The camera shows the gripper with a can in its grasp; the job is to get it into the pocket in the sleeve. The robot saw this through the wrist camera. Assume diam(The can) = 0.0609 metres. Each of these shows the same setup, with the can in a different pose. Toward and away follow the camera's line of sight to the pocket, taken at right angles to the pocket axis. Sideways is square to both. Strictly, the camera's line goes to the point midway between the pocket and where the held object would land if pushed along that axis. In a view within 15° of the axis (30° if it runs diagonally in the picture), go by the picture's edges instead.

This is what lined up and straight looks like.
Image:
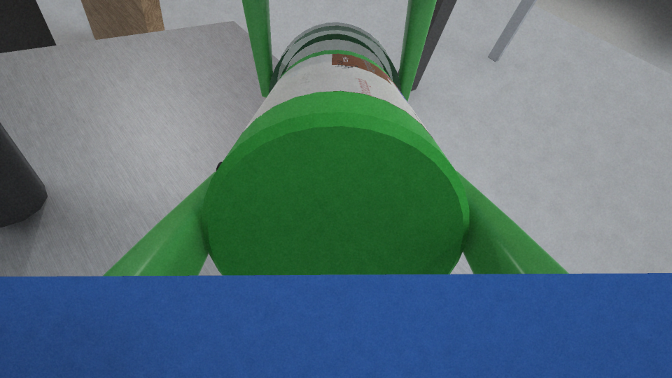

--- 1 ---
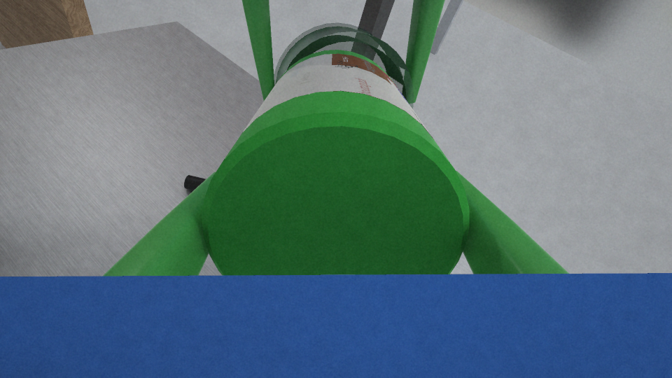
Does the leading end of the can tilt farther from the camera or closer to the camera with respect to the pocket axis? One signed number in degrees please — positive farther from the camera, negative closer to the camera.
+5
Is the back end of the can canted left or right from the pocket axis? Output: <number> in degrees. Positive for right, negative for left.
-8
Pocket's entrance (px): [347, 109]

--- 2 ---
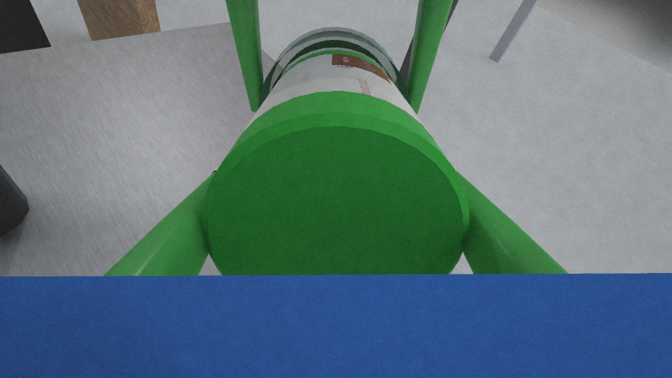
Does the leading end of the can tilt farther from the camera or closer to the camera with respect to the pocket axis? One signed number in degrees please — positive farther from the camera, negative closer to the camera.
0
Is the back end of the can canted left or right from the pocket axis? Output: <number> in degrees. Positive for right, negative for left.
0
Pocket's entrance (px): [334, 120]

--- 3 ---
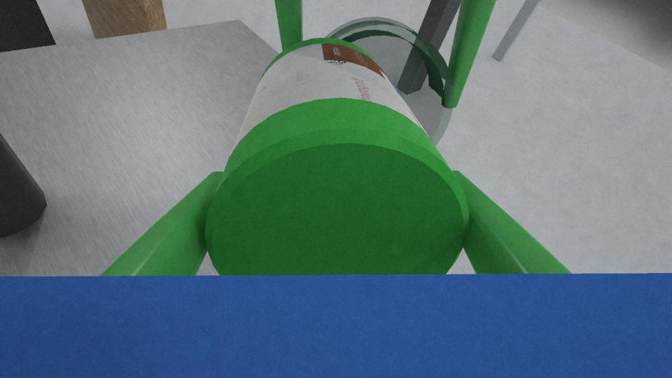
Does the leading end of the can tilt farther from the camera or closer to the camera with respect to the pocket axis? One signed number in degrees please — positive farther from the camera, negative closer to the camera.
-5
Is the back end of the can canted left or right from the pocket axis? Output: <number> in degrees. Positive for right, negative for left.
+3
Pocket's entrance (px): [376, 109]

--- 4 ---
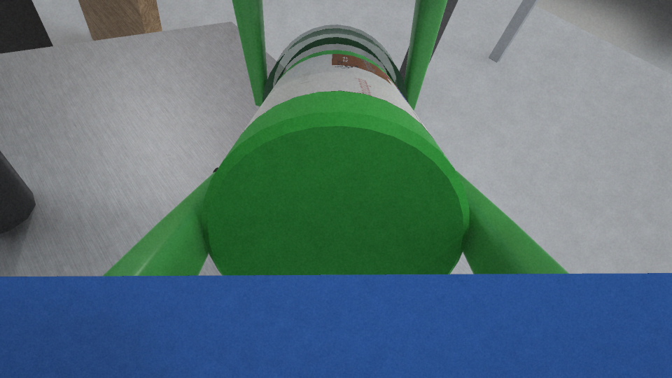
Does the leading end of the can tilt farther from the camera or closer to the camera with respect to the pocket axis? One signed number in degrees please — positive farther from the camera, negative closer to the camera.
0
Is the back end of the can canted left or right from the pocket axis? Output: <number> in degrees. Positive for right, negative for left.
0
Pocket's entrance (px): [335, 113]

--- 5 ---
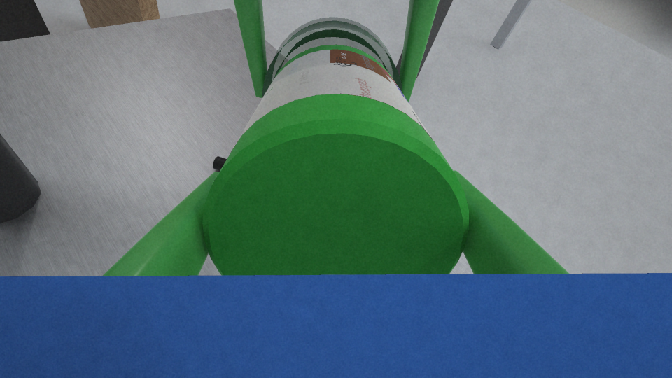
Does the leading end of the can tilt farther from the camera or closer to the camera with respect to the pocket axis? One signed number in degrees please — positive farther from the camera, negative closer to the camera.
0
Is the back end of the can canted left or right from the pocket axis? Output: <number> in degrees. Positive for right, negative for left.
+1
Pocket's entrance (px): [332, 104]

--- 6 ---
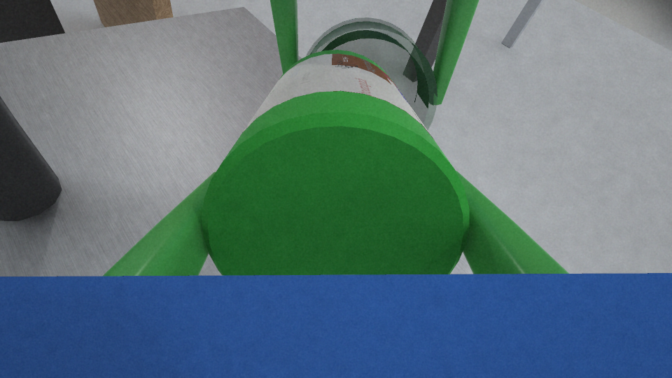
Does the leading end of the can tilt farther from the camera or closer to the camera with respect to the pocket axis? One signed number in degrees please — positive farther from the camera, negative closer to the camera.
+2
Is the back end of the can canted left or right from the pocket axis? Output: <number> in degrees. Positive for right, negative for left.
+1
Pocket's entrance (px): [365, 106]

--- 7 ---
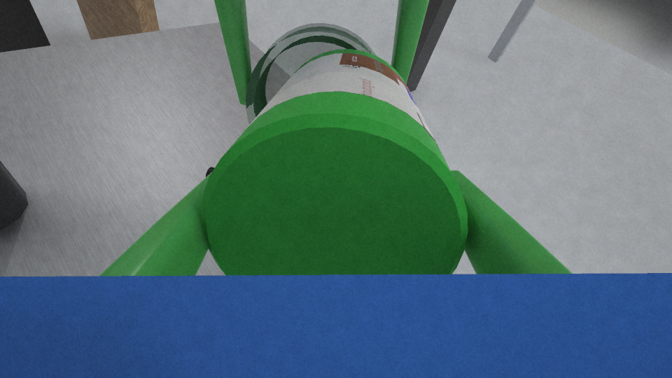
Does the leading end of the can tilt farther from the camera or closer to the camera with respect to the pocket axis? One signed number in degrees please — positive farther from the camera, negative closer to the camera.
0
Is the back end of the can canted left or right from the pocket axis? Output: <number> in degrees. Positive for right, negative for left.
-4
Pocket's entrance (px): [319, 112]
